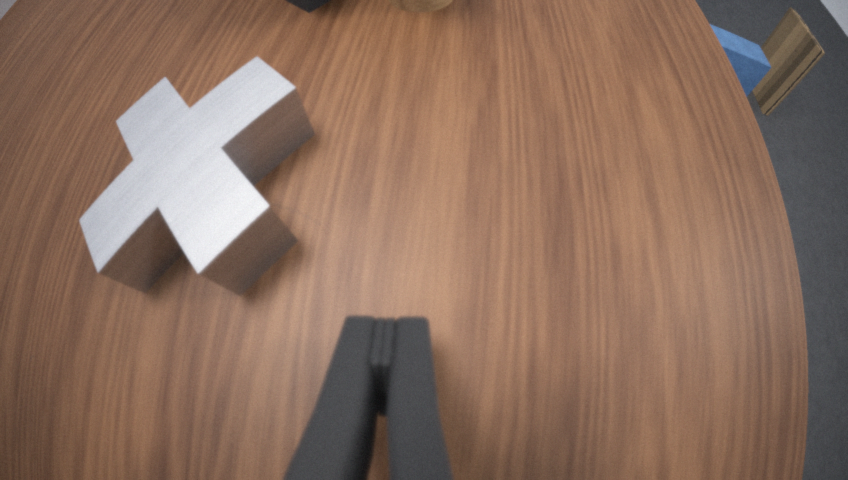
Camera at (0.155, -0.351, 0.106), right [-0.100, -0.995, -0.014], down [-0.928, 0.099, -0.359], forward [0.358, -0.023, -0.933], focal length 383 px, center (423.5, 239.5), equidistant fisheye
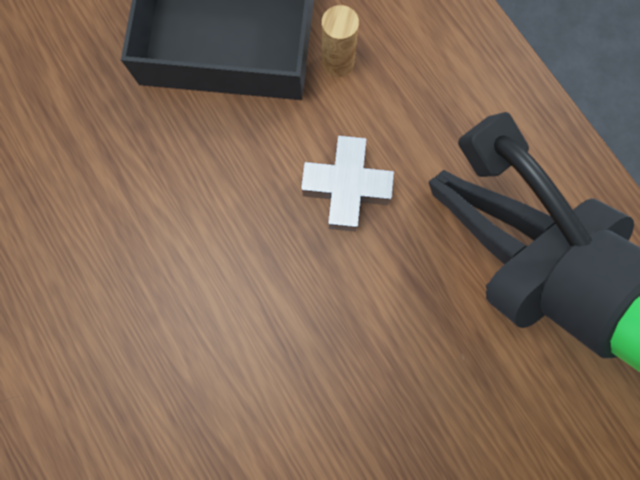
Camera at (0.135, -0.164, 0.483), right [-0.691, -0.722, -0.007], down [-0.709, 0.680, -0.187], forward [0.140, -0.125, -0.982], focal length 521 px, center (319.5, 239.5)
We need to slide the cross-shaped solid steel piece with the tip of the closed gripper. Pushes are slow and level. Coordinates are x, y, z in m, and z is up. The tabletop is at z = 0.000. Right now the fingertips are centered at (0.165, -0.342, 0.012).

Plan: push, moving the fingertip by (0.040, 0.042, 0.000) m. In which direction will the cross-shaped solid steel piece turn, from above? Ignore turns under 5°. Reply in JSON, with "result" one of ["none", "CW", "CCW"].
{"result": "none"}

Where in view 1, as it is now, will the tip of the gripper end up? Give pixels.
(239, 218)
